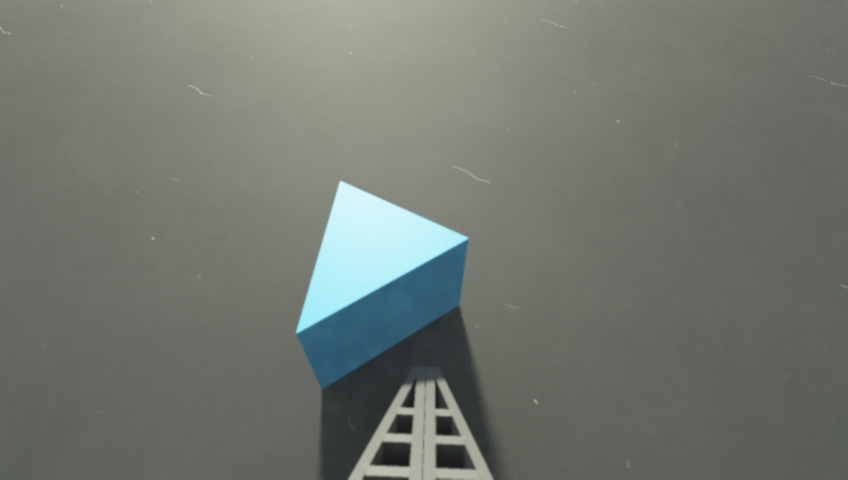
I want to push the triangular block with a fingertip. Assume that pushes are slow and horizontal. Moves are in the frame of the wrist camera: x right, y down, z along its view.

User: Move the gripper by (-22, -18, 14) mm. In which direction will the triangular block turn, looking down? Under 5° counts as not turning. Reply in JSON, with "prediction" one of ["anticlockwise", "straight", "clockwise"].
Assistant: {"prediction": "clockwise"}
